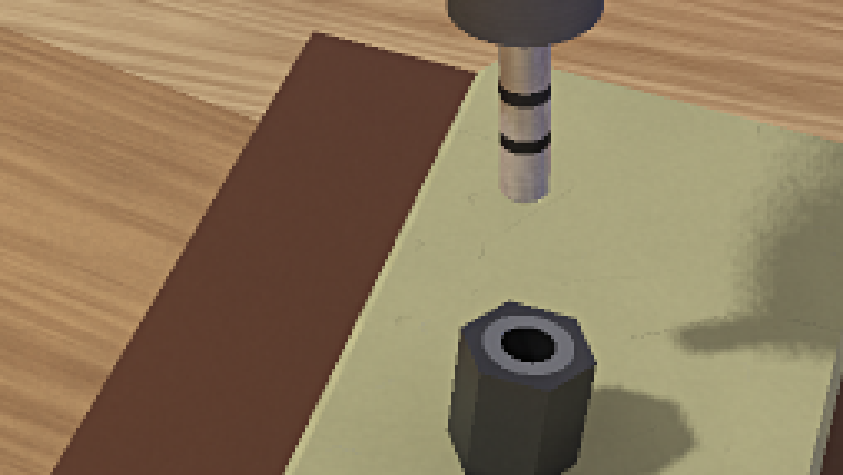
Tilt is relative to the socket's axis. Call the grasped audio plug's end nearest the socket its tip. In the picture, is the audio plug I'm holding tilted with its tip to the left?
No

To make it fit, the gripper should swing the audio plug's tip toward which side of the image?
Left

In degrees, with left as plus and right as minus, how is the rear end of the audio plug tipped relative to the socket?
+7°

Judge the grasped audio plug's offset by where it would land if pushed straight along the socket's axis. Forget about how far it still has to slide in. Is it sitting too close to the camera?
No

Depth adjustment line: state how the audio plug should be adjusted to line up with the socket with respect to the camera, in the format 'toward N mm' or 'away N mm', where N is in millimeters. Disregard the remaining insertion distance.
toward 9 mm

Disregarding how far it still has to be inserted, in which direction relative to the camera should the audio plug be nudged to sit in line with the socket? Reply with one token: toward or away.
toward

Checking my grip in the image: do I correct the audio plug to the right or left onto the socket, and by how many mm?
Right, 2 mm

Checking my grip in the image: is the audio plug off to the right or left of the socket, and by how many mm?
Left, 2 mm

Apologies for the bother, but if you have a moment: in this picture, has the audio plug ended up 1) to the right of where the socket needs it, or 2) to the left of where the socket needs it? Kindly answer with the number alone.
2
